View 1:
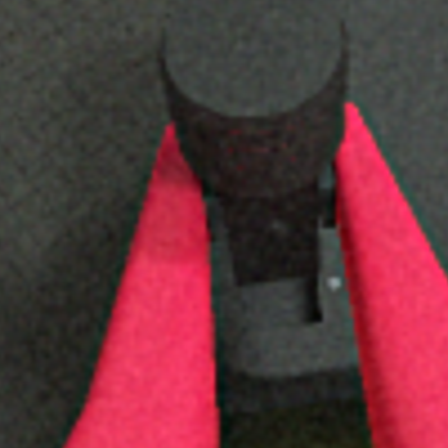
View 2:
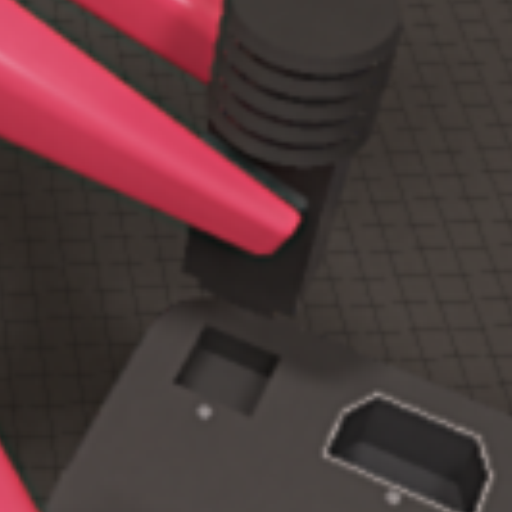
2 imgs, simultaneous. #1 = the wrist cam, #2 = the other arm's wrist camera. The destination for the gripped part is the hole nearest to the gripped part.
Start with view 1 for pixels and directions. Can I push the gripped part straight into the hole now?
Yes. It's lined up and straight, so slide it straight in.
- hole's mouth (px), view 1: (279, 290)
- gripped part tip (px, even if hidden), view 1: (274, 244)
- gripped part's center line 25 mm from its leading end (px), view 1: (266, 171)
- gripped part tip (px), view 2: (245, 293)
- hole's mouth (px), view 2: (227, 369)
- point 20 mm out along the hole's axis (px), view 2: (245, 292)
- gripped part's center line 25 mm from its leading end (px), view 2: (272, 181)
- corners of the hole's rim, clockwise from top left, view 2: (205, 324), (281, 357), (250, 417), (172, 382)
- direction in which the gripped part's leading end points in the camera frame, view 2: [0.02, 0.68, 0.74]
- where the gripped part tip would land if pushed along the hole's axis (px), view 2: (227, 369)
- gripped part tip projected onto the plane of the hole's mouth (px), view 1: (279, 290)
